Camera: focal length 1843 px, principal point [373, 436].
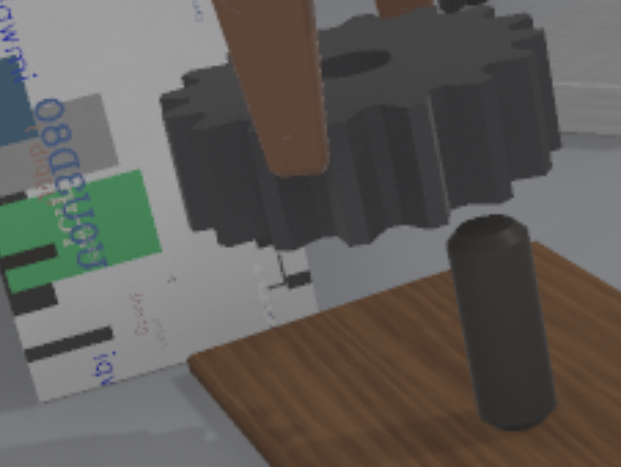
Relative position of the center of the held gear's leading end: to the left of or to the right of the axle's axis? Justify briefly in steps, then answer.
Lower end at [372, 176], axle at [485, 225]
Gap along the axis ≈ 10.2 mm
Pushed straight on, it lands at [384, 236]
Its miss has a component of 100.7 px to the left
Scale that way ≈ 6.28 px/mm
Offset = 100.7 / 6.28 = 16.0 mm
Answer: left
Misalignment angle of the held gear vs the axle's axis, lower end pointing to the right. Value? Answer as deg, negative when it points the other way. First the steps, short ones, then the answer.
Lower end at [372, 176]
10 mm back along its center line: [360, 116]
If it were straight, that would be at [359, 116]
The difference has a component of 0.4 px to the right
At about 6.41 px/mm, that's 0.4 / 6.41 = 0.1 mm
Its top leans asin(0.1 / 10) = 1° that way, so its lower end points to the left
Answer: -1
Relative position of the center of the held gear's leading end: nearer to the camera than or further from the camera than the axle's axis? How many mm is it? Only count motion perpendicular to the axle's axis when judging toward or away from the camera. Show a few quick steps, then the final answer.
Lower end at [372, 176], axle at [485, 225]
Gap along the axis ≈ 10.2 mm
Pushed straight on, it lands at [384, 236]
Its miss has a component of 9.1 px further from the camera
Scale that way ≈ 2.15 px/mm
Offset = 9.1 / 2.15 = 4.2 mm
Answer: further, 4.2 mm
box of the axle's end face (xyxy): [456, 214, 514, 237]
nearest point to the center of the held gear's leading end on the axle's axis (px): [474, 164]
